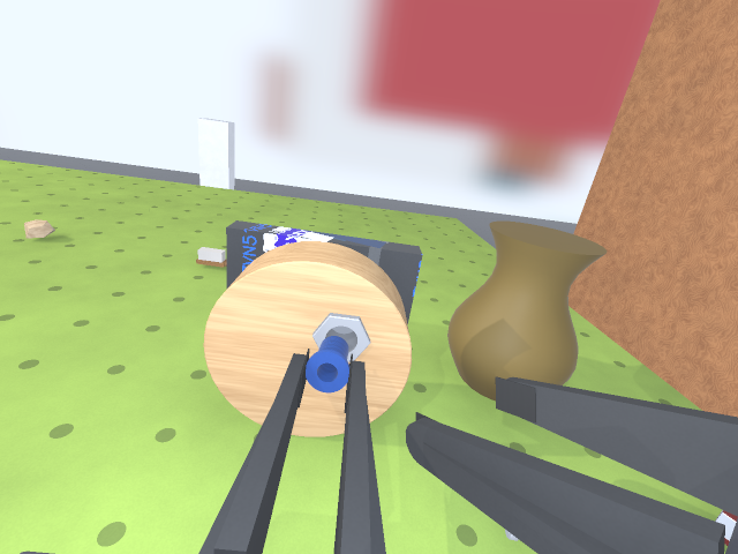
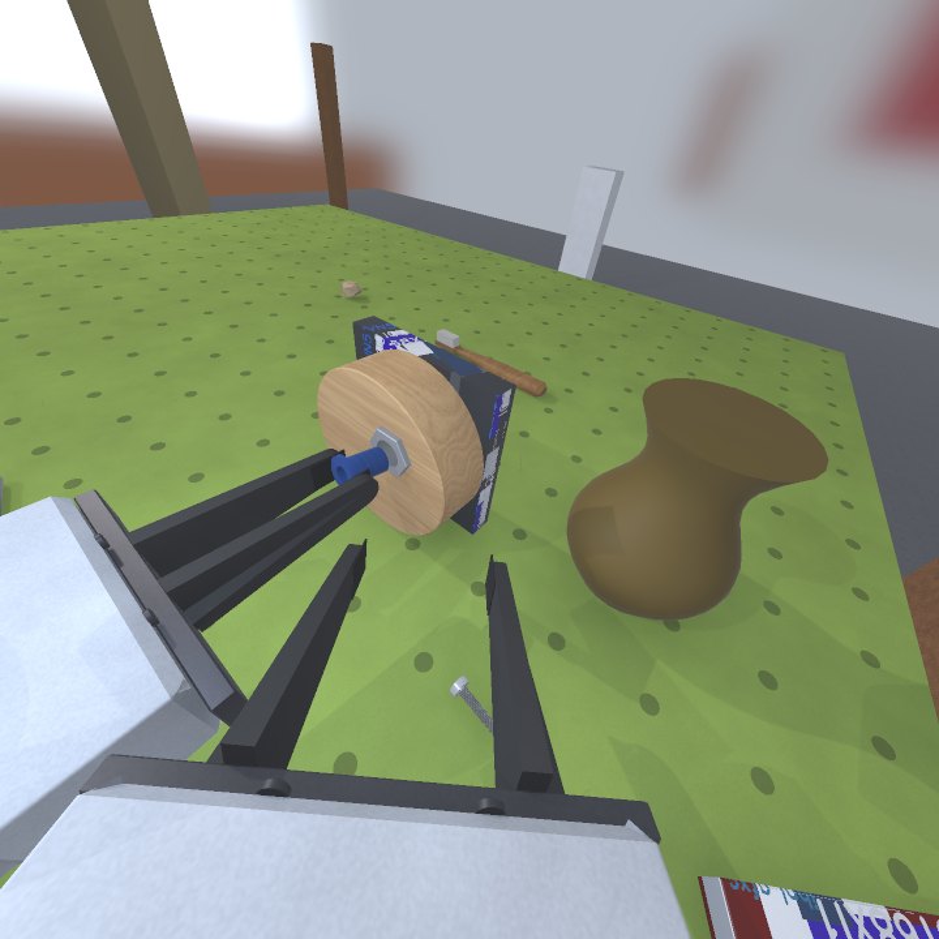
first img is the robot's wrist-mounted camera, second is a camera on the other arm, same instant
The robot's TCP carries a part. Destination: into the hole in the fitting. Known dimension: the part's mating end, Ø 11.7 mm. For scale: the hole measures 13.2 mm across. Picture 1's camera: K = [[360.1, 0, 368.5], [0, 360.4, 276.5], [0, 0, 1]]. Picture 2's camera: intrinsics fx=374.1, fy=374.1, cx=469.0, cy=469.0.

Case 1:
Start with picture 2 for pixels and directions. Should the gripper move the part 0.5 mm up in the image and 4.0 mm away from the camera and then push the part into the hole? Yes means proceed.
No. That move goes the wrong way. Swing the part's back end 8° down in the image and 4° away from the camera, pivoting on its tip. Shift the part 0.5 mm up in the image and 4.0 mm towards the camera. Then slide it straight in.
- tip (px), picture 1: [334, 349]
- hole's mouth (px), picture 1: [341, 340]
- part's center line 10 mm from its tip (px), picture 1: [330, 360]
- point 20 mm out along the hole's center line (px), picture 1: [337, 371]
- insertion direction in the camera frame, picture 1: [0.00, -0.38, 0.93]
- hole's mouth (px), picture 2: [387, 453]
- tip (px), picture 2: [380, 459]
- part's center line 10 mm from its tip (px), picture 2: [360, 467]
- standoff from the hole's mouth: 2.0 mm
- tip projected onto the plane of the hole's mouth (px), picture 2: [384, 457]
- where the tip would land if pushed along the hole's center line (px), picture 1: [335, 346]
